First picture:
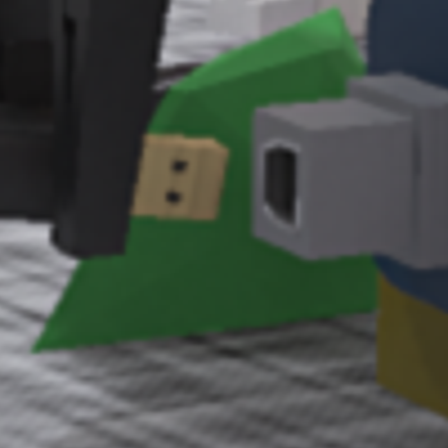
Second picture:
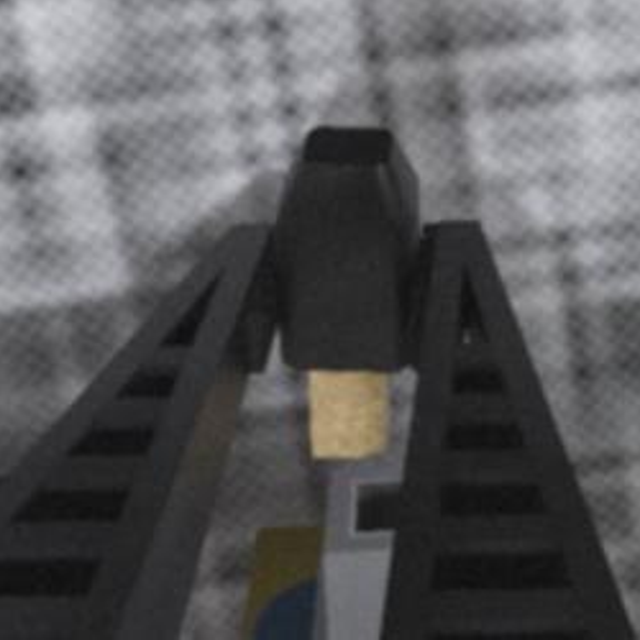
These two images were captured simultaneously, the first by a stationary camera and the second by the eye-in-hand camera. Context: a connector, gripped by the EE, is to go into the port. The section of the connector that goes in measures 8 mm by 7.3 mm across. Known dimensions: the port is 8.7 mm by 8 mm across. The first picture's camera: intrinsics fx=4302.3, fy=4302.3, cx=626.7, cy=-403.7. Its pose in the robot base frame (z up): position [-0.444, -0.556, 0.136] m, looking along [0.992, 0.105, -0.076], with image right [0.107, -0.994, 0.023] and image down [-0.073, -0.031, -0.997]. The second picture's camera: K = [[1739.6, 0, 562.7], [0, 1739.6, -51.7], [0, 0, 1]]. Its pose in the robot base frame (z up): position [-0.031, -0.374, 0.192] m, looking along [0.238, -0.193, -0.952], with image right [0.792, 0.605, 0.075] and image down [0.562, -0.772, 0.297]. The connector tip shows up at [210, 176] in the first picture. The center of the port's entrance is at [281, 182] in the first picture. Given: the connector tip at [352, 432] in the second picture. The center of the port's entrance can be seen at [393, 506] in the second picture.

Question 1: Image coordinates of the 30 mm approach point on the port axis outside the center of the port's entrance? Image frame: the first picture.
[37, 207]

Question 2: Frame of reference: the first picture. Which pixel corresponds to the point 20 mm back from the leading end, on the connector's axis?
[44, 164]

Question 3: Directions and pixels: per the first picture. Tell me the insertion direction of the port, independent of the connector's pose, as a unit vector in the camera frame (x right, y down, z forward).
[0.85, -0.02, 0.52]

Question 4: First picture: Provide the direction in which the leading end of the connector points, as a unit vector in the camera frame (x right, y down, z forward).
[0.86, 0.13, 0.50]

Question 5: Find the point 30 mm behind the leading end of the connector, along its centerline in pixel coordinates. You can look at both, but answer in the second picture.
[349, 188]

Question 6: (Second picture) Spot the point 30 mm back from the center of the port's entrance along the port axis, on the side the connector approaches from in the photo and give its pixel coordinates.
[382, 252]

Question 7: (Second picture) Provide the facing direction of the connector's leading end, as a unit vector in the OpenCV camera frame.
[-0.04, 0.90, 0.44]

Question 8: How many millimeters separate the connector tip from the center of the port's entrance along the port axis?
10.9 mm

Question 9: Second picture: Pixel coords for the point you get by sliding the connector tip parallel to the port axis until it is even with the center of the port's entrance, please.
[356, 522]

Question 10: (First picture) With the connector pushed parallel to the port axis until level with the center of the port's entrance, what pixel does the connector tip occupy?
[297, 167]

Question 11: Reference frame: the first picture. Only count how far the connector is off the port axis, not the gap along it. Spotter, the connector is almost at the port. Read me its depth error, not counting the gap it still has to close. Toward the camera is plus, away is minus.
+4.3 mm

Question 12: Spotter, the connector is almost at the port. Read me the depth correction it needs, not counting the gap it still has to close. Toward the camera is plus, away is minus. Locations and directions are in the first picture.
-4.3 mm

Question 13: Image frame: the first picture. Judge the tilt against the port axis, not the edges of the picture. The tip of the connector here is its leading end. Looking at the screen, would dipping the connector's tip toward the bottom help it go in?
No

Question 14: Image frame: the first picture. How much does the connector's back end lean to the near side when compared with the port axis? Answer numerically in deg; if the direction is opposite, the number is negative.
0
